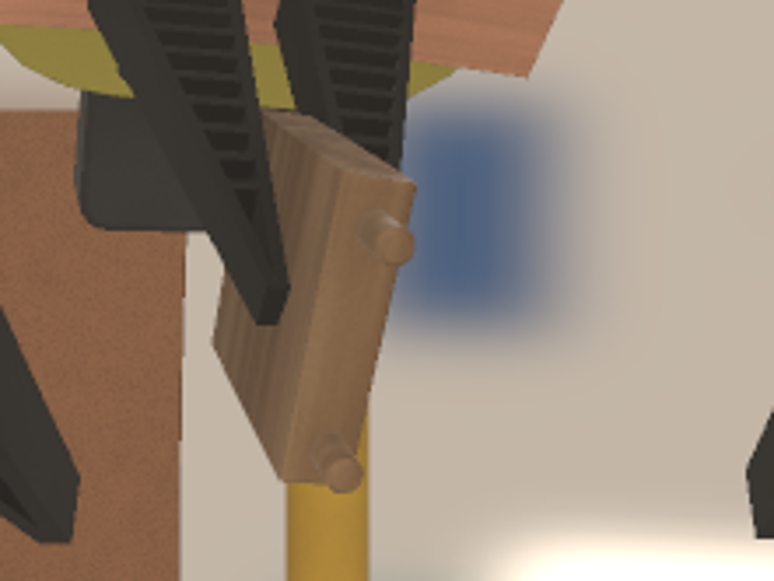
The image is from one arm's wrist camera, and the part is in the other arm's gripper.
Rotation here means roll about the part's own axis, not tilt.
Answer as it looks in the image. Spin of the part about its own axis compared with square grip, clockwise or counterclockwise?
clockwise
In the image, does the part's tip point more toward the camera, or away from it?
toward
